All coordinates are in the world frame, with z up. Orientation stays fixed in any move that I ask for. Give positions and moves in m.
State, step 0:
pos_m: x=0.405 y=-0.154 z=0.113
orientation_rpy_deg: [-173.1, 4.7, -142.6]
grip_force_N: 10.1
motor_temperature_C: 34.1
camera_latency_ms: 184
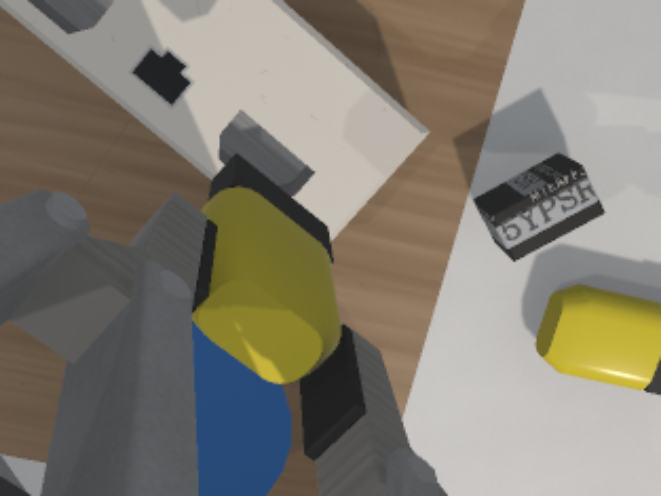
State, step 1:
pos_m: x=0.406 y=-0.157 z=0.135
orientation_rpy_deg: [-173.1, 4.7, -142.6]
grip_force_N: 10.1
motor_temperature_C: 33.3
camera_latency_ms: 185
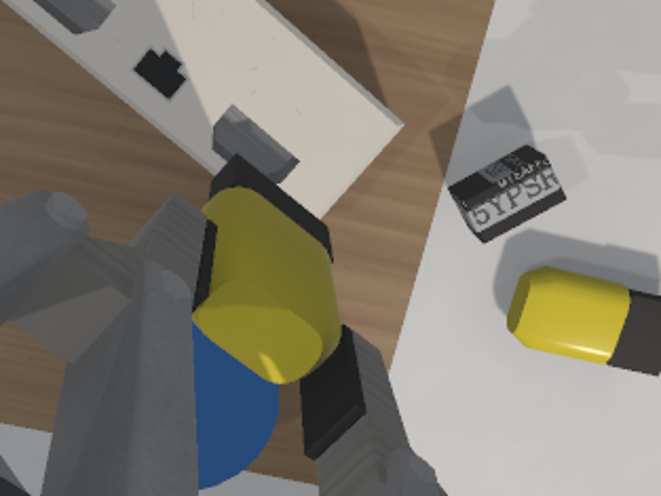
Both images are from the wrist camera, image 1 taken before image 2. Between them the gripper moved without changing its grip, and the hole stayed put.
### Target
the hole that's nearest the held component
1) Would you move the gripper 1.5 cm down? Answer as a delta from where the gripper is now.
x=0.000 y=0.000 z=-0.015

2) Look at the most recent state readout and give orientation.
[-173.1, 4.7, -142.6]
